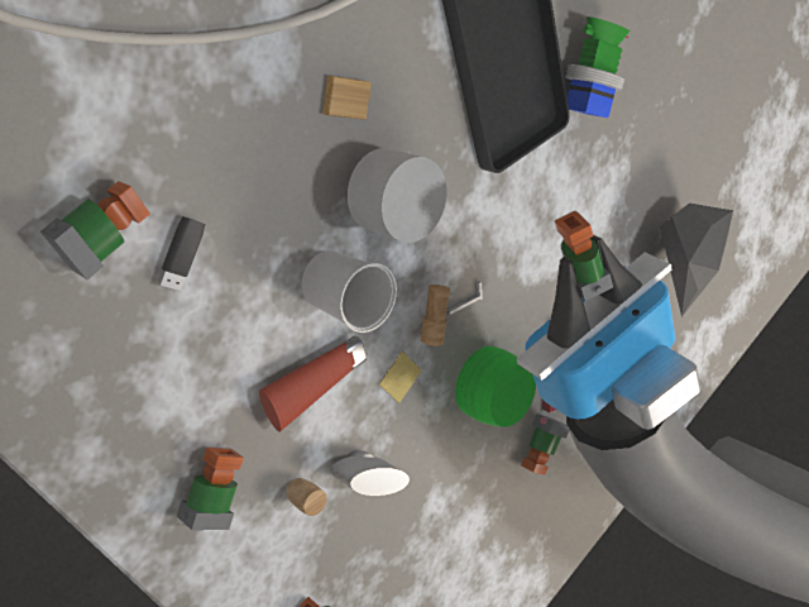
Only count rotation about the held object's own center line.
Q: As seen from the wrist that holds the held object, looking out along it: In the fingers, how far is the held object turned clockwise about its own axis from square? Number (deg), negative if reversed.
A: -18
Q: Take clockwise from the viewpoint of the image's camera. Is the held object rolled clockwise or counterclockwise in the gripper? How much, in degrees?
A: 18° clockwise
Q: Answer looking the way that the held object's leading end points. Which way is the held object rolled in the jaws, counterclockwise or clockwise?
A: Counterclockwise
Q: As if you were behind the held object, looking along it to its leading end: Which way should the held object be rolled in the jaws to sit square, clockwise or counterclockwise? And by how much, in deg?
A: 18° clockwise
